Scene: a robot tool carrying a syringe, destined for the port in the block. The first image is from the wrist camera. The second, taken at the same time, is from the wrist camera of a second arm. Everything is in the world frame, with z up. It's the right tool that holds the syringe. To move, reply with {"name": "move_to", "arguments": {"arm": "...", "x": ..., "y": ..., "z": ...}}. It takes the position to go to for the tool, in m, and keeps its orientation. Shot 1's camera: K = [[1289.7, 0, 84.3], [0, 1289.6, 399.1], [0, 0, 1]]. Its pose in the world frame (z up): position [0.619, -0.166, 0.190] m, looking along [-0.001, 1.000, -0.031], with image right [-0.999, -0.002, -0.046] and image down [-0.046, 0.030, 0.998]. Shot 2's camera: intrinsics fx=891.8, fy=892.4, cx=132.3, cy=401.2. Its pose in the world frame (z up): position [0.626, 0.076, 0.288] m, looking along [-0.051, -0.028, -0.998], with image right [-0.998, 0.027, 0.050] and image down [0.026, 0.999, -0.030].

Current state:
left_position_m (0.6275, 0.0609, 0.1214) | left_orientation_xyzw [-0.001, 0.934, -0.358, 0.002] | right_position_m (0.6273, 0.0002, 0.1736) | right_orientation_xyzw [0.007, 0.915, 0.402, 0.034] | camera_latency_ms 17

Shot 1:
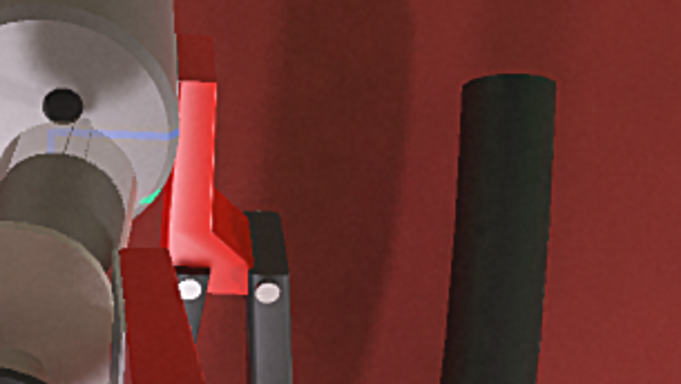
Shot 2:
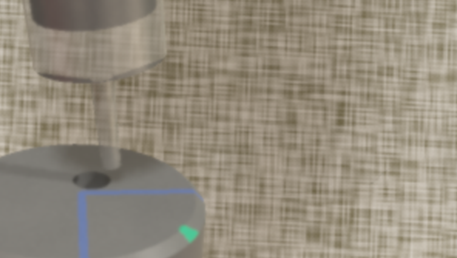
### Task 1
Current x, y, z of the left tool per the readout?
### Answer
(0.6275, 0.0609, 0.1214)
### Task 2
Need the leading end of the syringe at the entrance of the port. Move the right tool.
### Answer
{"name": "move_to", "arguments": {"arm": "right", "x": 0.6306, "y": 0.0017, "z": 0.1703}}
